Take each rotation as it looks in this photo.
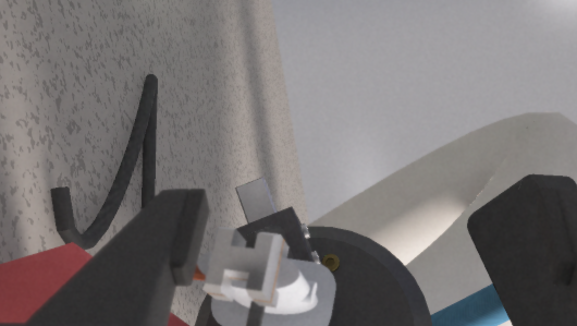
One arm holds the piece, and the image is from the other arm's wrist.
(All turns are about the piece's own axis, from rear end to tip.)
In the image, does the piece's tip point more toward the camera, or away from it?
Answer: Toward

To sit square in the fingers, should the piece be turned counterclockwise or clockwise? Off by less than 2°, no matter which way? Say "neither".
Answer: Counterclockwise
